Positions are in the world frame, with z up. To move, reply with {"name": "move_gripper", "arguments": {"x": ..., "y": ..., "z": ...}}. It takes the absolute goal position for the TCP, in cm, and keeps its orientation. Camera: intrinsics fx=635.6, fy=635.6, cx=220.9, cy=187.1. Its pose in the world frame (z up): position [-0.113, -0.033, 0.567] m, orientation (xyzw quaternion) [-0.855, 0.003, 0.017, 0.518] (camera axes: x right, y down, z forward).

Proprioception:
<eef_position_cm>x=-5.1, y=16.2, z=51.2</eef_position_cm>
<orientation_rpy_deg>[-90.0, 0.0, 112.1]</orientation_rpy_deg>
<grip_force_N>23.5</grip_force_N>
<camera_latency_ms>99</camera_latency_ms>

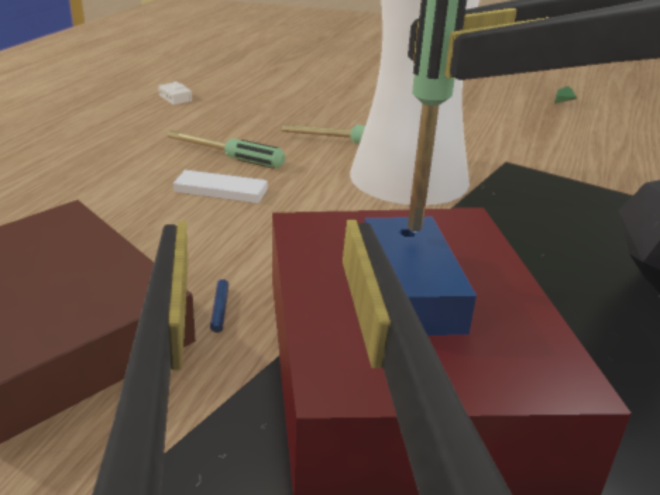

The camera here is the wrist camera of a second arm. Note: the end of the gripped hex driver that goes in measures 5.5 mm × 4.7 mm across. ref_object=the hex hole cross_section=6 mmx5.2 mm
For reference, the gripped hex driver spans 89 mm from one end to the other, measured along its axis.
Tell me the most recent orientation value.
[-90.0, 0.0, 112.1]
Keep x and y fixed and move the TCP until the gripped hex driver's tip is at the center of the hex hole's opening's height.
{"name": "move_gripper", "arguments": {"x": -5.1, "y": 16.2, "z": 50.8}}
